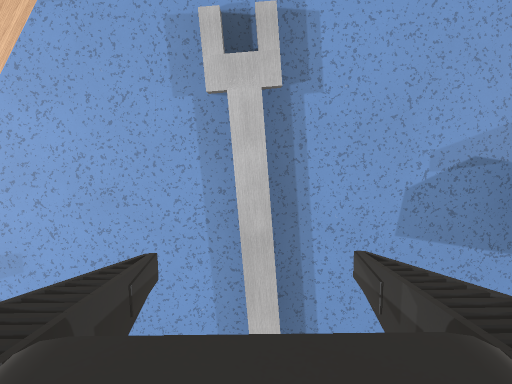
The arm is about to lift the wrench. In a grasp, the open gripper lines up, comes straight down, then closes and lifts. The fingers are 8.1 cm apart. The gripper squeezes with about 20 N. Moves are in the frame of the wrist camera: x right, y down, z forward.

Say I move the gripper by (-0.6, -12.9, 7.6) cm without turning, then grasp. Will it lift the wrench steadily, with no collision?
No

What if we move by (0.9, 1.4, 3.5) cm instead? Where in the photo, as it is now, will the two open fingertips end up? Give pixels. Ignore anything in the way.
(193, 279) and (352, 278)

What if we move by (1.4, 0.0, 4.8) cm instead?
(206, 248) and (354, 246)
